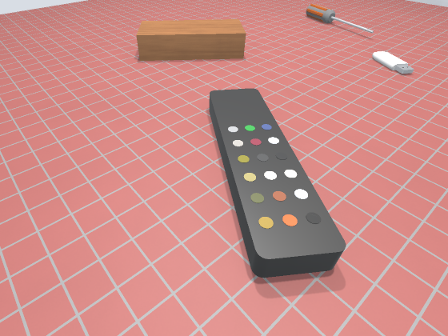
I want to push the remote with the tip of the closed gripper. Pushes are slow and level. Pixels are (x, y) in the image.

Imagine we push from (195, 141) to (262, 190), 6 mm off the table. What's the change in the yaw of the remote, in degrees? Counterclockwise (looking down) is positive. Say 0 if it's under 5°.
15

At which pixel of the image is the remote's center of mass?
(255, 155)

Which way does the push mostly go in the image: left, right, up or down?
right
